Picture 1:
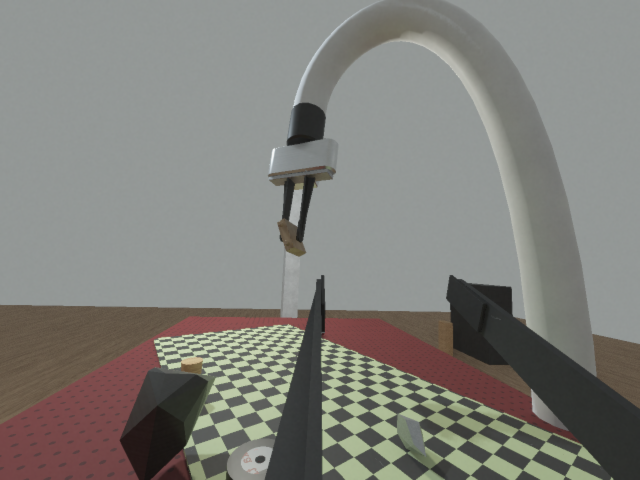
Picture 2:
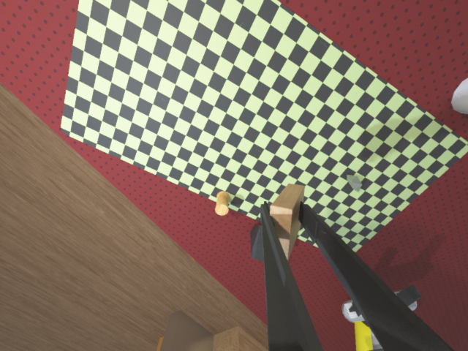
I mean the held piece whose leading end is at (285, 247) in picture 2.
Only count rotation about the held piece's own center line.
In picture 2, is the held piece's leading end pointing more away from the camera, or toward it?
Away

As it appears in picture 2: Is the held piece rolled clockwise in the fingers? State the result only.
Yes
